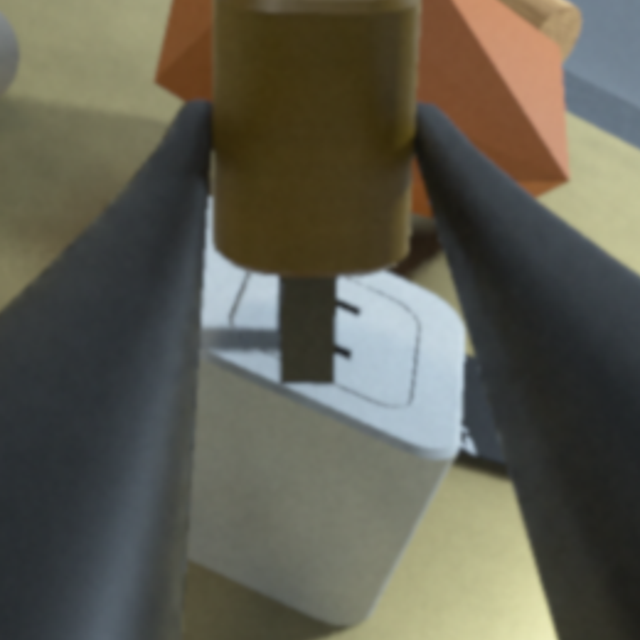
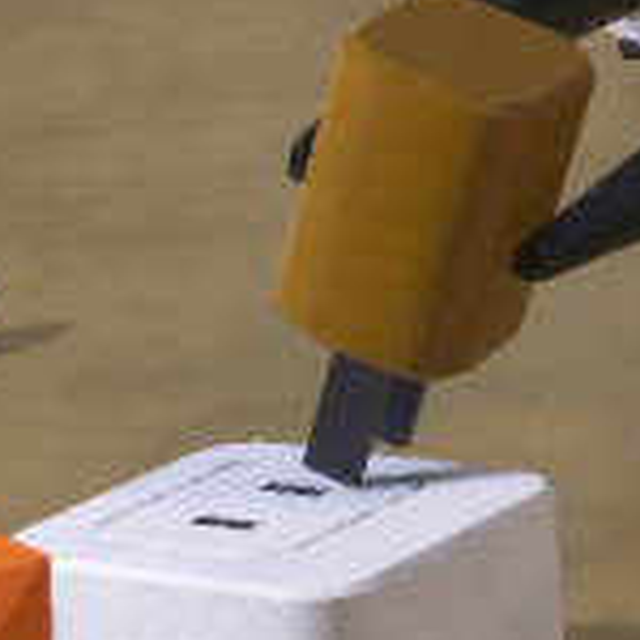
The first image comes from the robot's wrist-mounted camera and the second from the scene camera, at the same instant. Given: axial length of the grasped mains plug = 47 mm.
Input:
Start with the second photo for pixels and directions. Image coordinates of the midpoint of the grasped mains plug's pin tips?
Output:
(355, 457)
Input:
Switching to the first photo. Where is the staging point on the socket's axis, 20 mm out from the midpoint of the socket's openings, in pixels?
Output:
(391, 190)
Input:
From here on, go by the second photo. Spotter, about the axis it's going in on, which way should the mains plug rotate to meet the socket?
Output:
Clockwise
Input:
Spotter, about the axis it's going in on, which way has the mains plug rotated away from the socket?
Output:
Counterclockwise
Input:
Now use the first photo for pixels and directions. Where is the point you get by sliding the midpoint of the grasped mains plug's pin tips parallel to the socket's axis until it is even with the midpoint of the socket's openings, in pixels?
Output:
(299, 366)
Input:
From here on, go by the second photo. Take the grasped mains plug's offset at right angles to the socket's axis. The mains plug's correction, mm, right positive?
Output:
-10.1 mm
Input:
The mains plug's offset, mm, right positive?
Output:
10.1 mm
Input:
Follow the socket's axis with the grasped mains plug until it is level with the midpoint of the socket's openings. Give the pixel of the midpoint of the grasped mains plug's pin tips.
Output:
(356, 470)
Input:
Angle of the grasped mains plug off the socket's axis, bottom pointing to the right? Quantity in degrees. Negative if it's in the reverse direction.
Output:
-18
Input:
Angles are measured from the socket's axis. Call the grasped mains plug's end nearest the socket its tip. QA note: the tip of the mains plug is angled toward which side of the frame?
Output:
Left
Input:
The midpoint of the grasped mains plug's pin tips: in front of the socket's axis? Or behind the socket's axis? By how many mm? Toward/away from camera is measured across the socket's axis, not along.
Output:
10.7 mm behind
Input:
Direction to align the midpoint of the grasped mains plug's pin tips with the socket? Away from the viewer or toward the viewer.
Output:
toward
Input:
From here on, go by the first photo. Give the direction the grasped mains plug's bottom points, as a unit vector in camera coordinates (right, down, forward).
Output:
[-0.01, 0.96, 0.29]
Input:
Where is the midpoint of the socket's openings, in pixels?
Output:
(329, 321)
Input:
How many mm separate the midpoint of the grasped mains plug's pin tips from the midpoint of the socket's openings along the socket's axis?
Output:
1.4 mm
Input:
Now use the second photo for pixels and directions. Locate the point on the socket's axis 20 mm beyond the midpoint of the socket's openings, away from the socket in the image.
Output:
(246, 315)
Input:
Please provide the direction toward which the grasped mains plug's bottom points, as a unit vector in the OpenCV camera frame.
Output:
[-0.25, 0.85, 0.47]
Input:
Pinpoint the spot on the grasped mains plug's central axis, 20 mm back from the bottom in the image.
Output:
(404, 287)
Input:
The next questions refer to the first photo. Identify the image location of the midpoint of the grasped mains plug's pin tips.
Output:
(304, 356)
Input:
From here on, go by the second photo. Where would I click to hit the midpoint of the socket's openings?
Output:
(260, 506)
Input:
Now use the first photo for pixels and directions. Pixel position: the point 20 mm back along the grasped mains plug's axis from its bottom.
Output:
(308, 201)
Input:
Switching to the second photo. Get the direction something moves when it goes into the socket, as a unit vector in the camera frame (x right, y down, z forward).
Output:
[0.06, 0.95, 0.31]
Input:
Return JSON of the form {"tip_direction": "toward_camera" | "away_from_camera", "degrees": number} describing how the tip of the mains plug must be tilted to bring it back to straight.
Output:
{"tip_direction": "toward_camera", "degrees": 12}
